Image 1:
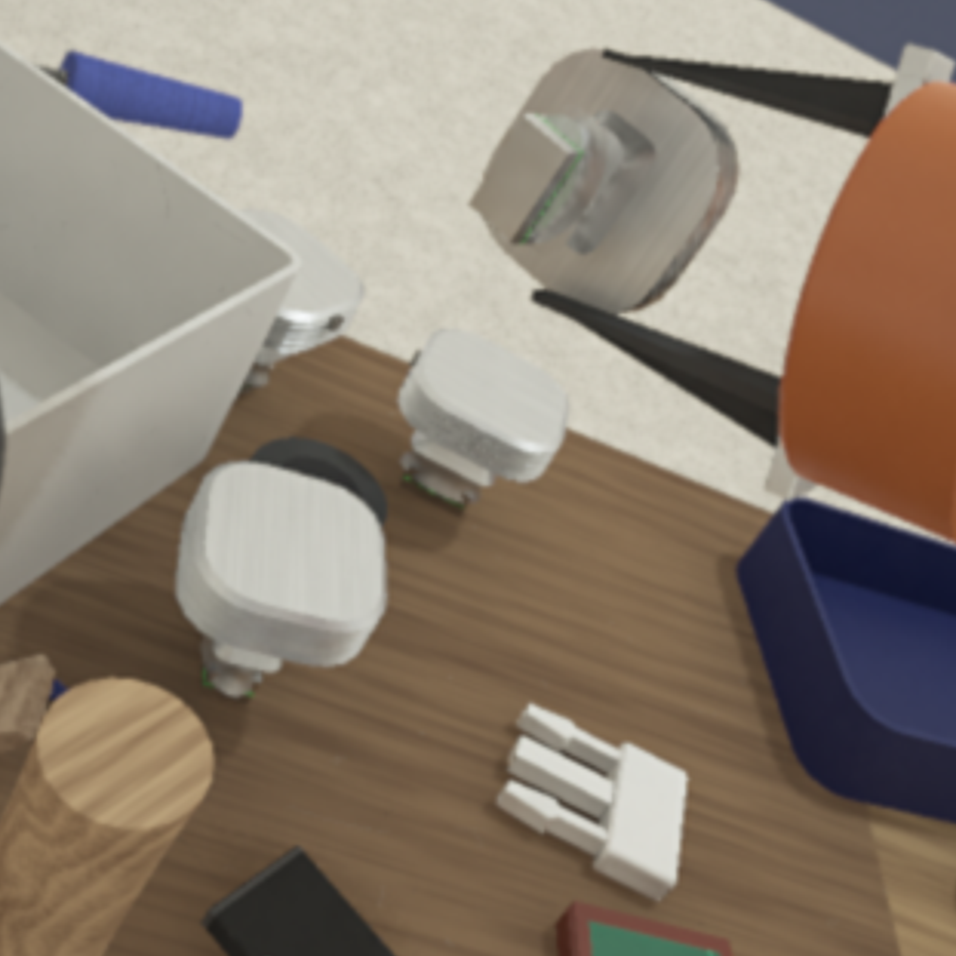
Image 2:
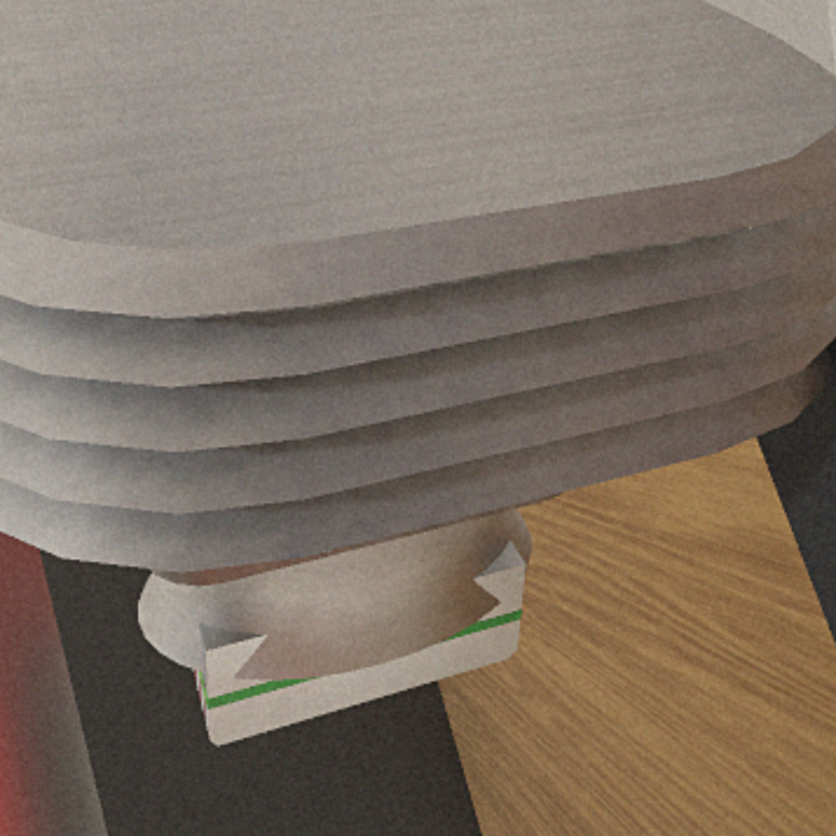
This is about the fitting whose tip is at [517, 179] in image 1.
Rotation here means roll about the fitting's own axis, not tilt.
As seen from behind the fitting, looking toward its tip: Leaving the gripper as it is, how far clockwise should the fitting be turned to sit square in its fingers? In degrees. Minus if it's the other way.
+20
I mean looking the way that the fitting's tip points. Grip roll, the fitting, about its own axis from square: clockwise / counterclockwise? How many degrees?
counterclockwise, 20°
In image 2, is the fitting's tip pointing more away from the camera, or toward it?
away
